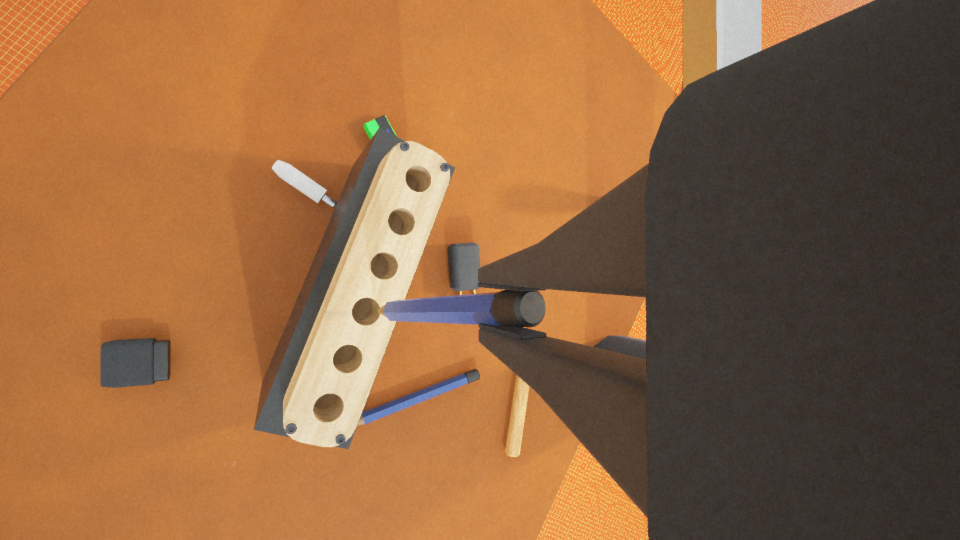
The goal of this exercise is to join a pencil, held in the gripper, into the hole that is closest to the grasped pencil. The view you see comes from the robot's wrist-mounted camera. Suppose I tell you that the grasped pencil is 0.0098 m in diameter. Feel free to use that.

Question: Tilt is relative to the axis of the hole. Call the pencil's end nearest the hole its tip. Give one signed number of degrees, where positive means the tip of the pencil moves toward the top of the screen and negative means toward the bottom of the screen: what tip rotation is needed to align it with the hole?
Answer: 5

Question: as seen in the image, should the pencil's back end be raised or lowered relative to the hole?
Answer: it should be lowered.

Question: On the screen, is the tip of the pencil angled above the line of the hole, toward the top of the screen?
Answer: No

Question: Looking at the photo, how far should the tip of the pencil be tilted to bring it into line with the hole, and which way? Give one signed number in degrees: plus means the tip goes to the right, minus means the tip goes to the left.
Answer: 6°

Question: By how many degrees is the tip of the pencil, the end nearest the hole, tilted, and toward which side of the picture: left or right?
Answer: 6° to the left

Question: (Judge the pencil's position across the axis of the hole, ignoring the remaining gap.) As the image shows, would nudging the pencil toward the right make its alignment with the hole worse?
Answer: Yes
